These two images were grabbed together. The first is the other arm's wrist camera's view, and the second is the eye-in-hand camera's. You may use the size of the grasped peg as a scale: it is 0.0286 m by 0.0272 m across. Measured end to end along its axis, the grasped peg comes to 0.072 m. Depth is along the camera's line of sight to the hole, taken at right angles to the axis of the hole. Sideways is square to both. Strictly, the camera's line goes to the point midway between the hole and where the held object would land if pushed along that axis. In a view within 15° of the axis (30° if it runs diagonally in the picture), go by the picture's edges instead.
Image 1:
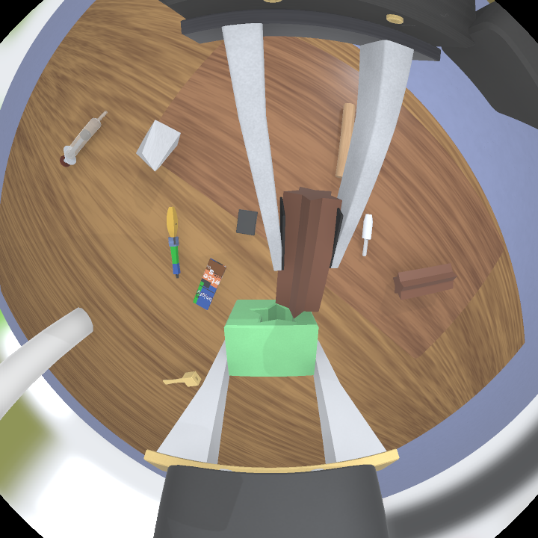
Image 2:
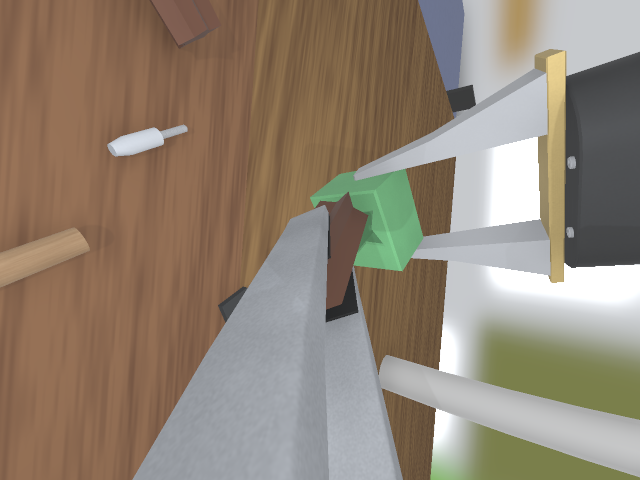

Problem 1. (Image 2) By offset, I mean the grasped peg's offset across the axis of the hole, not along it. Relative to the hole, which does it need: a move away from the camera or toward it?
away
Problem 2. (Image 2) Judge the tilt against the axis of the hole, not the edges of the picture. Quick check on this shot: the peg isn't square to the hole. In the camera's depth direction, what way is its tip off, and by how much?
Away from the camera, 21.2°
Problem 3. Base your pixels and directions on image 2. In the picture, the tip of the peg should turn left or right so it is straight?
right
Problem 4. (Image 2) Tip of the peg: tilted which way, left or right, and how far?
10.1° to the left
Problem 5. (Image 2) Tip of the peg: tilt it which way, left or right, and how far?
10.1° to the right
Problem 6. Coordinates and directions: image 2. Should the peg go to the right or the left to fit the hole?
It should go to the right.
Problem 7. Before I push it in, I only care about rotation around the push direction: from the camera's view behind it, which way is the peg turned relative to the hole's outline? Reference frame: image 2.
Counterclockwise
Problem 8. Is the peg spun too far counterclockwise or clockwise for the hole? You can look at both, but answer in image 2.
Counterclockwise
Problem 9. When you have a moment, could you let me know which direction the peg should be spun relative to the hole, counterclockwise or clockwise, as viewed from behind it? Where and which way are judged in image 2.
Clockwise
